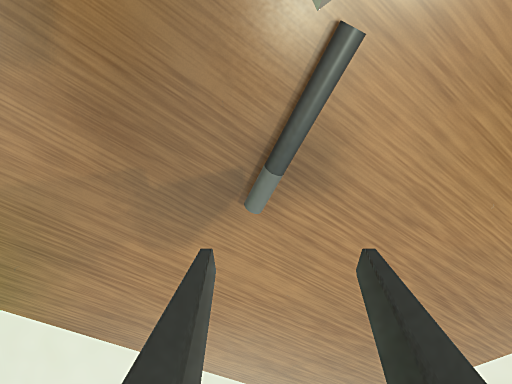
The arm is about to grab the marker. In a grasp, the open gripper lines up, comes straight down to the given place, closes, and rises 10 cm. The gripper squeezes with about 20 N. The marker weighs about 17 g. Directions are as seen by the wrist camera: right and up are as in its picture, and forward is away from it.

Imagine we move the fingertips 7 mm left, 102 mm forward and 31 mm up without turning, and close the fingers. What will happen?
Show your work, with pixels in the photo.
Open fingertips: (224, 189) and (302, 189)
Their height above the table: 7 mm
Way in: clear.
The fingers overlap it by 10 mm from their tips.
Width at the pads: 24 mm
Once gripped, the pads press on it head-on.
Weight: about 17 g
Center of mass: (293, 135), 52 mm horizontally from the middle of where it's gripped
The pads can hold that.
Answer: It's held firmly, and lifts cleanly.

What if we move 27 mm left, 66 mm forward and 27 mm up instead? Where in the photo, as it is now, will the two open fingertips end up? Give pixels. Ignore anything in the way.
(188, 195) and (281, 194)

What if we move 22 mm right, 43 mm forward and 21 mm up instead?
(263, 206) and (370, 206)

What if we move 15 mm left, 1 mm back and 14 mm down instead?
(179, 291) and (324, 292)

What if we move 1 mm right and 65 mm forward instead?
(229, 235) and (323, 235)
